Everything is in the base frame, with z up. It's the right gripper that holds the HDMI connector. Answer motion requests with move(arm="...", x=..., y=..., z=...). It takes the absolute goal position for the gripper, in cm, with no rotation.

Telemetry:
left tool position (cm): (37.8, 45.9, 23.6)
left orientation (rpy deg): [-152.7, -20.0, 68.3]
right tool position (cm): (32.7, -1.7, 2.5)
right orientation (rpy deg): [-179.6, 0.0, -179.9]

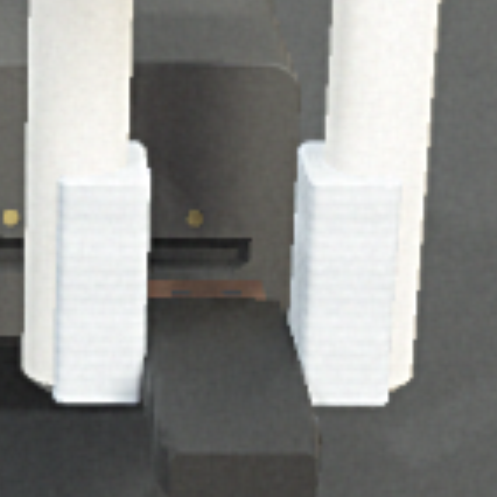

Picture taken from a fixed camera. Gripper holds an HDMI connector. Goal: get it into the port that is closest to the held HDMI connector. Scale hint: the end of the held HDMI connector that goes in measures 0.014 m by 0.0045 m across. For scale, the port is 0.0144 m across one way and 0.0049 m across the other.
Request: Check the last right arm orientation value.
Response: [-179.6, 0.0, -179.9]
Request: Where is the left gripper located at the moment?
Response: (37.8, 45.9, 23.6)
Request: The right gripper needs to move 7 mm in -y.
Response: move(arm="right", x=32.7, y=-2.4, z=2.5)
